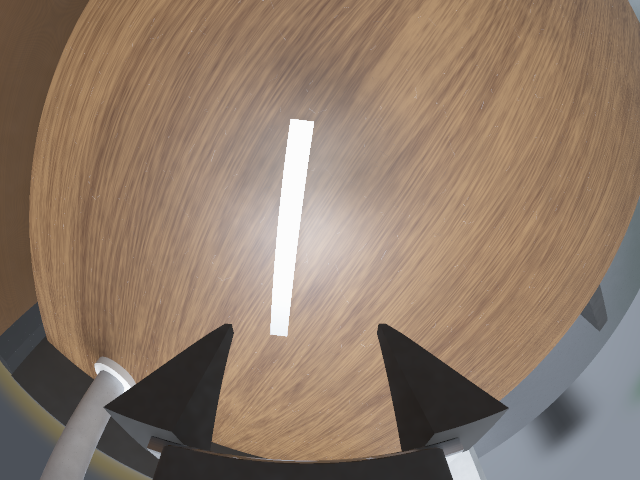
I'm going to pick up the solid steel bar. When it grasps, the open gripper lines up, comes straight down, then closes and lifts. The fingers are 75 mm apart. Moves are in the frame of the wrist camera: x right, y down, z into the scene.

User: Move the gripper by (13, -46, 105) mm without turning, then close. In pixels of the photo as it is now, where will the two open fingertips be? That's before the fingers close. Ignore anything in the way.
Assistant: (284, 239) and (367, 239)

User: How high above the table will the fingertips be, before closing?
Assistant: 4 mm

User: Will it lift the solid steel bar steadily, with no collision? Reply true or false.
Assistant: false
